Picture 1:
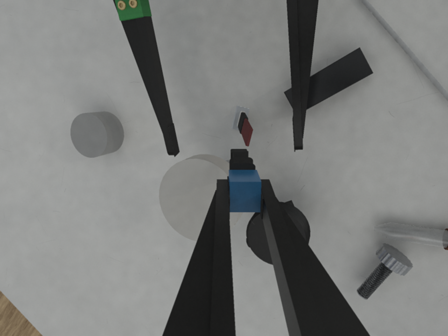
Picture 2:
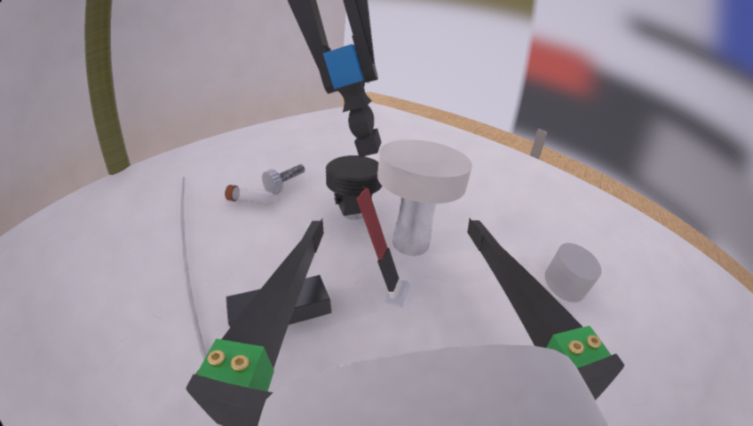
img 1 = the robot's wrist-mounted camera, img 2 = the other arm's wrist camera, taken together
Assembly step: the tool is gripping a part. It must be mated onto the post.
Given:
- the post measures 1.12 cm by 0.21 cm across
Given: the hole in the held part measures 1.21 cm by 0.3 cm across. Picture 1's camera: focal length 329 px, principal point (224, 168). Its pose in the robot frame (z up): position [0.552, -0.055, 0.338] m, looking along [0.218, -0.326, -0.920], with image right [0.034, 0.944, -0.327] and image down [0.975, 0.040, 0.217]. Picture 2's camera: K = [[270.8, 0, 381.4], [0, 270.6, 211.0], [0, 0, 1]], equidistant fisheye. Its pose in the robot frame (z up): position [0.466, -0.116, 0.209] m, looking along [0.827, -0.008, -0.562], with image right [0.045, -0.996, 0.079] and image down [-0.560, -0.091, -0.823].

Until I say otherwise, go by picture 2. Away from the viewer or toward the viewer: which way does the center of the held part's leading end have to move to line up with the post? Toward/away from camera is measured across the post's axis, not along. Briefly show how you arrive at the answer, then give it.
Picture 2: leading end at (371, 149), post at (362, 192)
Picture 1: leading end at (238, 164), post at (249, 137)
Let g be the gap along the axis, d the offset away from picture 2's camera, and s the offset to the right in picture 2
s ≈ 10.4 mm
In picture 2 it looks 19.0 mm out along the axis: 0.93 g + 0.36 d - 0.02 s = 19.0
In picture 1 it looks 11.4 mm out along the axis: 0.25 g + 0.95 d - 0.17 s = 11.4
Solving: g = 17.0 mm, d = 9.4 mm
So: toward
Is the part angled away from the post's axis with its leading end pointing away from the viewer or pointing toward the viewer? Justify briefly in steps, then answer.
If it were straight, the part would be seen about 77° from end-on
It's seen about 75° from end-on
Its rear end leans 77 - 75 = 2° toward the viewer, so its leading end points away from the viewer
So: away
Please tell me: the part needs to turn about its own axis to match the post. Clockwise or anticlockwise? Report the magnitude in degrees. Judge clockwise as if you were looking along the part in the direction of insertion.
13° clockwise
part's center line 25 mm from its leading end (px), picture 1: (241, 177)
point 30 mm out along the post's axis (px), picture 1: (255, 150)
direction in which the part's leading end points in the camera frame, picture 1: [-0.01, -0.28, 0.96]
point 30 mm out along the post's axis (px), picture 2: (342, 134)
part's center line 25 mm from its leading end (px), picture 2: (356, 101)
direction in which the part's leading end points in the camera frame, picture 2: [0.26, 0.84, 0.47]
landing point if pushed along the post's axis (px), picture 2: (380, 180)
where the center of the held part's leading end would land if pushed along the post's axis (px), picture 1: (236, 156)
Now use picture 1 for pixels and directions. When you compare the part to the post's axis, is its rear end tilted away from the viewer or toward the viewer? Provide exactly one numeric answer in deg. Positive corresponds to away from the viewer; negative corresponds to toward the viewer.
-2
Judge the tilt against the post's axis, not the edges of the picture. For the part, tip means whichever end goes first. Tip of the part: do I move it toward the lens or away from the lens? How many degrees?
Toward the lens, 2°
